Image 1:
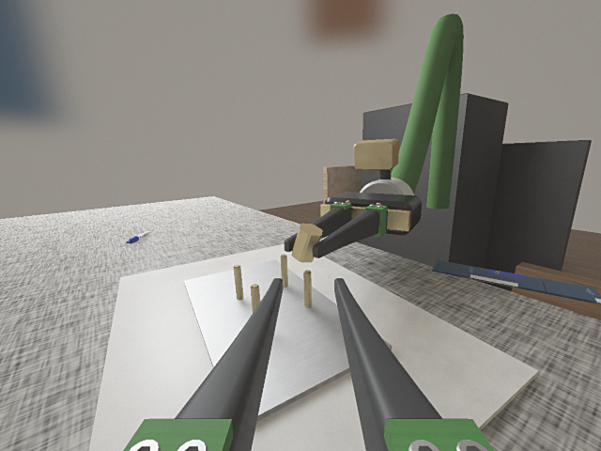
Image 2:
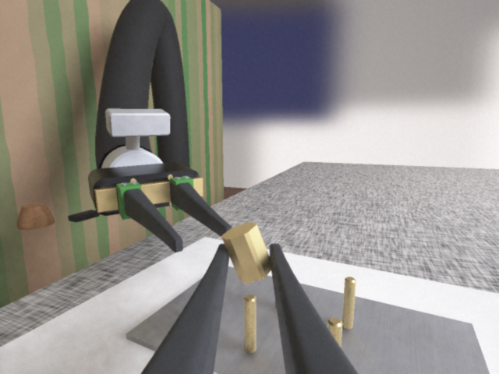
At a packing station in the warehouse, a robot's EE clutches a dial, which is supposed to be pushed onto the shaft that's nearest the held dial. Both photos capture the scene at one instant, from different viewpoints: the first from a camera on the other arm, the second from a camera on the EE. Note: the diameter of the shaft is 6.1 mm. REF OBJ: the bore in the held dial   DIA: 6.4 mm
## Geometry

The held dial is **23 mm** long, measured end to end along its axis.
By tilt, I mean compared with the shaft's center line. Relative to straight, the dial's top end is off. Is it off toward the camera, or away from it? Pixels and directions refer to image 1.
toward
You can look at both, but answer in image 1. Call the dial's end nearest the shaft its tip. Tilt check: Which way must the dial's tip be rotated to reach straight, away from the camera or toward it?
The tip must be rotated 12° toward the camera.
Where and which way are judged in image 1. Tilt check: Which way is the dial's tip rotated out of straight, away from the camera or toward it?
The tip is rotated 12° away from the camera.
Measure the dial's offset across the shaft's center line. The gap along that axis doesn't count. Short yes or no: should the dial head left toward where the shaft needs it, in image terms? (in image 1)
No
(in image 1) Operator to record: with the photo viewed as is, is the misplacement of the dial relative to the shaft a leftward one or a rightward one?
Leftward
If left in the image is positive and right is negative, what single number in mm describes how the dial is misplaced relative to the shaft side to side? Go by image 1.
+3.2 mm
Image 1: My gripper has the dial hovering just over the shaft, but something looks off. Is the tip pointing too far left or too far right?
Too far left.
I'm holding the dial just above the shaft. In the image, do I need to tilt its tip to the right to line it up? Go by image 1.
Yes
